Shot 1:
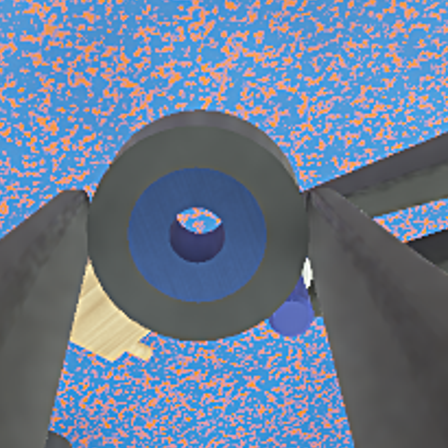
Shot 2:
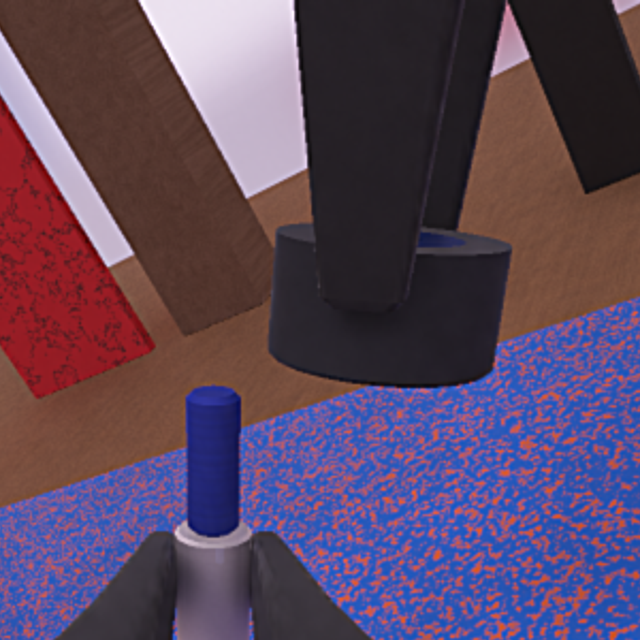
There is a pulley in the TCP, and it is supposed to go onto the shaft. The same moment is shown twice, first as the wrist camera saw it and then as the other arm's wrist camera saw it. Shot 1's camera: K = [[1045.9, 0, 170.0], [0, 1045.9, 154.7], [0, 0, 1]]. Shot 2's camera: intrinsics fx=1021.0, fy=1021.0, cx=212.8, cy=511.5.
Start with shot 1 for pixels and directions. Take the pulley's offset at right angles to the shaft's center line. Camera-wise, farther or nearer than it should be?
Nearer

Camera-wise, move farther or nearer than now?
Farther

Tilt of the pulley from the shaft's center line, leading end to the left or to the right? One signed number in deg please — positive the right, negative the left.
2

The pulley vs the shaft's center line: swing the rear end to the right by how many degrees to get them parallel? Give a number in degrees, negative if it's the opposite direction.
2
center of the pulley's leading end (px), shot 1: [200, 208]
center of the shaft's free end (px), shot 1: [291, 317]
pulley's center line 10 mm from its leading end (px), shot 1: [198, 221]
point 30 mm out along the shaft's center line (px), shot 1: [307, 385]
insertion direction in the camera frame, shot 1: [0.02, -0.22, 0.97]
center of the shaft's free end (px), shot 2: [213, 391]
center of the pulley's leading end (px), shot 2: [378, 359]
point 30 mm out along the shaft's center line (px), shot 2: [213, 197]
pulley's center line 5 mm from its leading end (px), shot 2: [381, 329]
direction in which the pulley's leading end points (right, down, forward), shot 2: [-0.05, 0.93, 0.38]
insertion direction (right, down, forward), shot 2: [0.00, 0.92, 0.39]
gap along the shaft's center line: 3.1 mm
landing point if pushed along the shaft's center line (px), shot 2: [377, 377]
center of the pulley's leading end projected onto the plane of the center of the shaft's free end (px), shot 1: [200, 203]
